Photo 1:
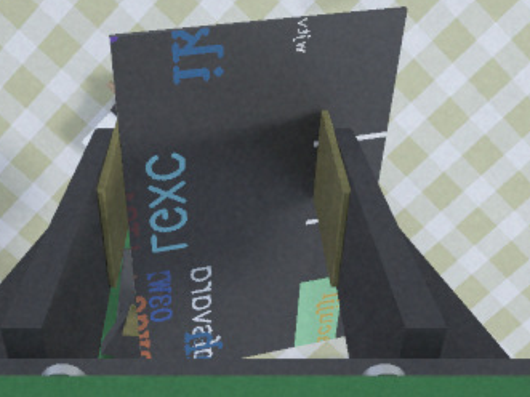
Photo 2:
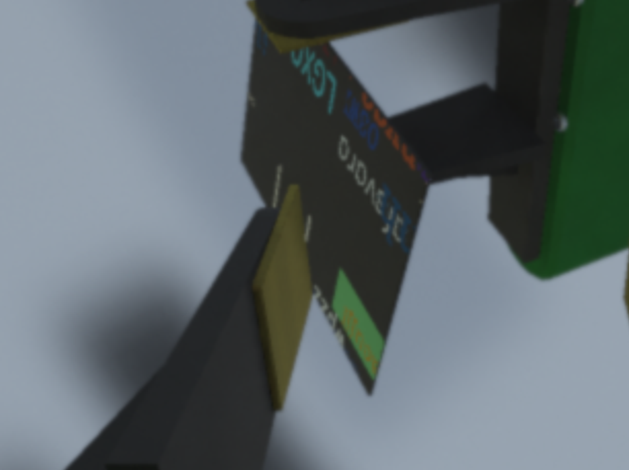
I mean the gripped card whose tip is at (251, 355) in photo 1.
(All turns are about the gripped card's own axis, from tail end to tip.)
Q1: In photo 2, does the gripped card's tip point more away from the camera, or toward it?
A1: toward

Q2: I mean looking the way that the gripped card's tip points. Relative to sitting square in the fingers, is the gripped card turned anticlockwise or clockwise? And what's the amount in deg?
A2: anticlockwise, 15.1°

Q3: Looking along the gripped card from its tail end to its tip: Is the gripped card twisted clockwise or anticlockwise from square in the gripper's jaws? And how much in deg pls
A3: anticlockwise, 15.1°
